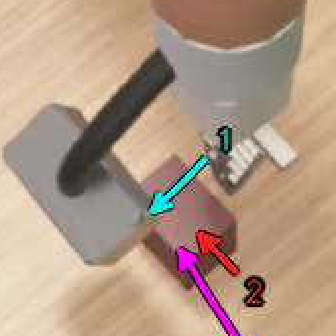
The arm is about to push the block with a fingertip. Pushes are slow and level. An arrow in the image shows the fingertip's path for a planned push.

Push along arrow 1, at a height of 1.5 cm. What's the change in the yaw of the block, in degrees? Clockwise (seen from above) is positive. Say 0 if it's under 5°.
-23
